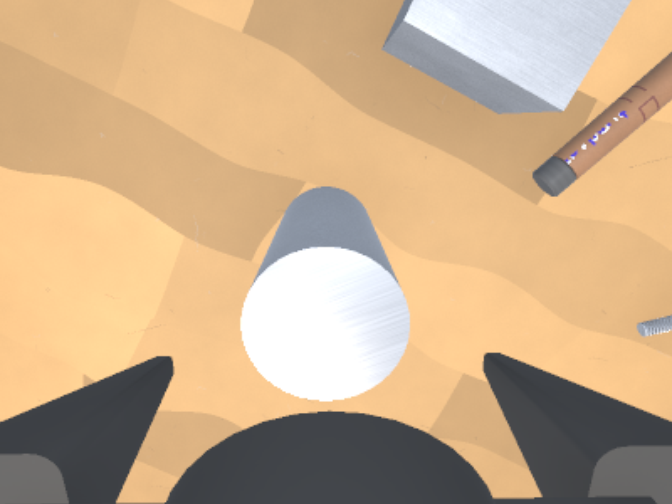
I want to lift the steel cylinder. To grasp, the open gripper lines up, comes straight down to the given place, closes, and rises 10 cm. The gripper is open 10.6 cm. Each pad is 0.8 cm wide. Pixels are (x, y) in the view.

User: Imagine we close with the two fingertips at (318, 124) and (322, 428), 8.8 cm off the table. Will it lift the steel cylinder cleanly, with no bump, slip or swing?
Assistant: Yes
